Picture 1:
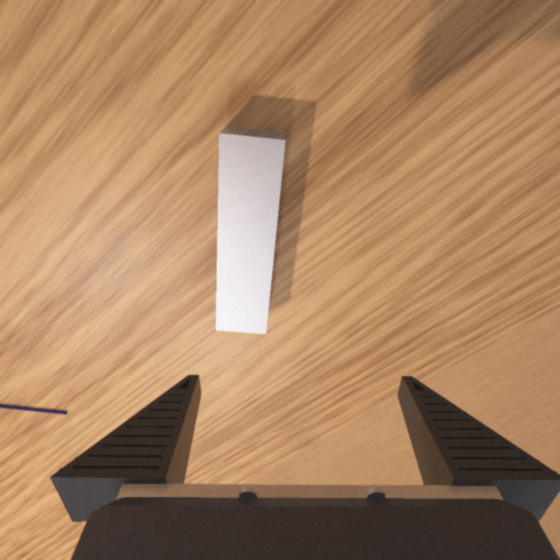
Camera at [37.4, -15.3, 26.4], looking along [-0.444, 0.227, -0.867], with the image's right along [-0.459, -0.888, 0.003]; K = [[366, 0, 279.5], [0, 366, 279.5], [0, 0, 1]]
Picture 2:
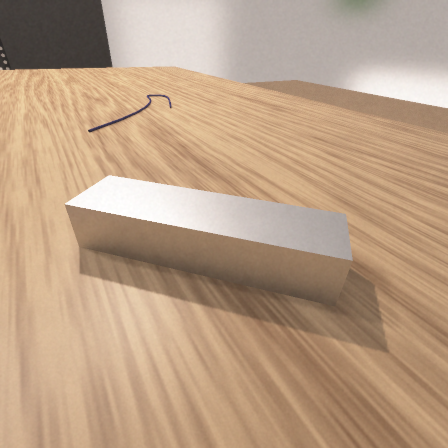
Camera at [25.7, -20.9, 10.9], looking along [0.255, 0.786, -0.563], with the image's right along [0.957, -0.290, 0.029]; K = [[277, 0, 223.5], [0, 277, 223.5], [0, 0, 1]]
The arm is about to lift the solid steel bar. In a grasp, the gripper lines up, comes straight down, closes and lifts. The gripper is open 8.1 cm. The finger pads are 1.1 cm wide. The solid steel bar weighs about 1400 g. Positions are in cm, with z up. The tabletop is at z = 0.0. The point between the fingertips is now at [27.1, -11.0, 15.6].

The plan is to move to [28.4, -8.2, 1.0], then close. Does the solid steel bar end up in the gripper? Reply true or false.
true
